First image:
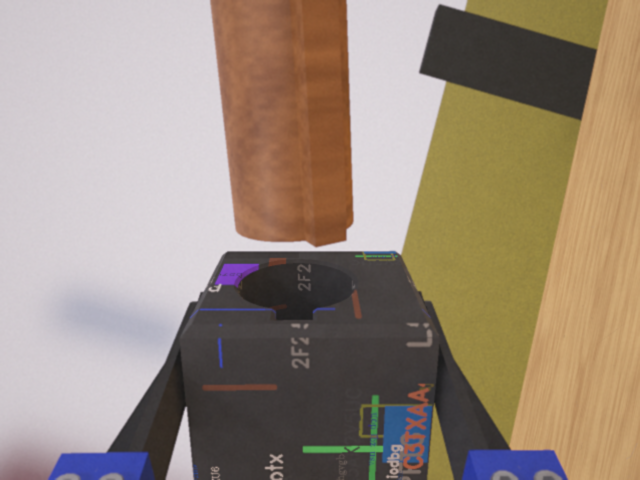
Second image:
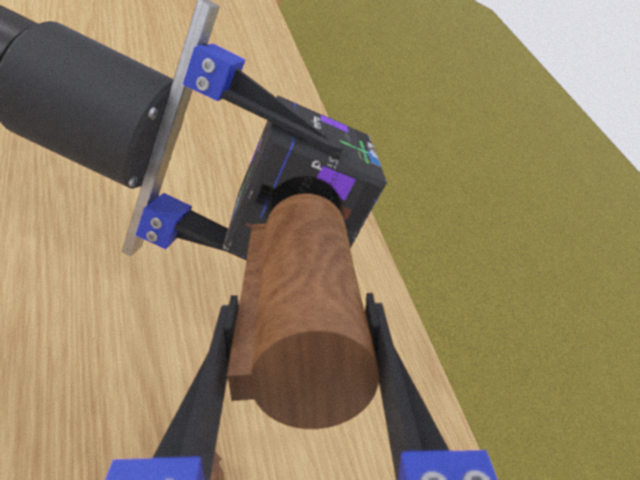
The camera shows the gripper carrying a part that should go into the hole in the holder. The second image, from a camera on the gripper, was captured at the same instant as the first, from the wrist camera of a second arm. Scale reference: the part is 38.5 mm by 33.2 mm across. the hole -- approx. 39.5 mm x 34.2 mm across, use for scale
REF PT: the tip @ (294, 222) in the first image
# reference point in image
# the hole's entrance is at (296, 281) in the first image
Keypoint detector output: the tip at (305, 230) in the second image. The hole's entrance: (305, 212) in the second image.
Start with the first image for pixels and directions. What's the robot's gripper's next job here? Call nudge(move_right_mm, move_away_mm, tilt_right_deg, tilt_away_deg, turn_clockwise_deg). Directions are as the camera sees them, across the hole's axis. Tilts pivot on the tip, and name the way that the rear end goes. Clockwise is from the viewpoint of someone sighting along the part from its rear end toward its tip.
nudge(0.3, 0.1, 3, 0, 26)
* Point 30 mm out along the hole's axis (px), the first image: (295, 180)
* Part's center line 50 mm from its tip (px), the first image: (281, 30)
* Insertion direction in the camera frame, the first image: [0.00, 0.95, 0.31]
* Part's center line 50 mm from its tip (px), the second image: (309, 297)
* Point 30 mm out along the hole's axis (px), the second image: (305, 245)
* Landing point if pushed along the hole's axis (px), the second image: (305, 211)
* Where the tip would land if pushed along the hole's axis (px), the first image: (295, 281)

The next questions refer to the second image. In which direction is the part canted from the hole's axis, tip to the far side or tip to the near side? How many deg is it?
Far side, 3°
